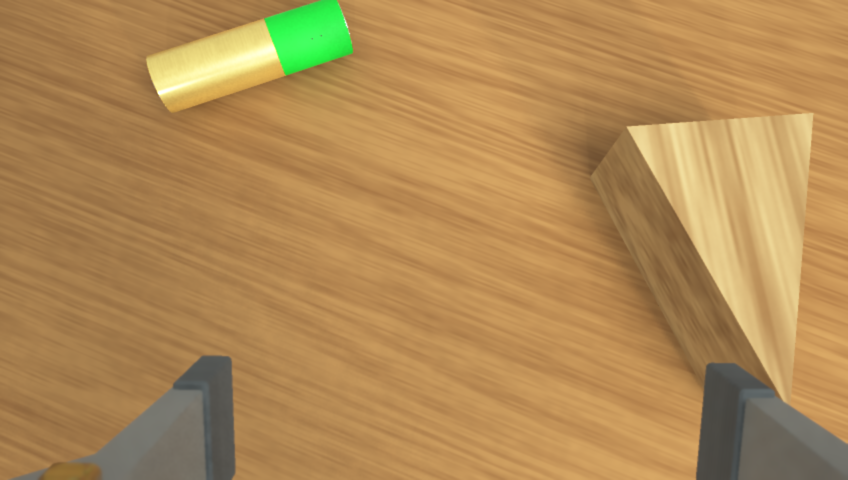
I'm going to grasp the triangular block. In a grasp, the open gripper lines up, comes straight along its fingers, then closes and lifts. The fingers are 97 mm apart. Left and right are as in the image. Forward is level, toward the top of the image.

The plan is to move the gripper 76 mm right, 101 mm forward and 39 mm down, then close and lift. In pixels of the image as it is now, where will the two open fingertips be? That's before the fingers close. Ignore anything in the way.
(539, 81) and (846, 86)

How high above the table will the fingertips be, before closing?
36 mm

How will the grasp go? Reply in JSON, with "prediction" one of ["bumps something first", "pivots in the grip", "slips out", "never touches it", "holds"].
{"prediction": "slips out"}

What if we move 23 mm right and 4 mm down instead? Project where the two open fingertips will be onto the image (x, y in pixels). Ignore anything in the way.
(345, 415) and (796, 422)

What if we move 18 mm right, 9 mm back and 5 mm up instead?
(315, 462) and (807, 469)
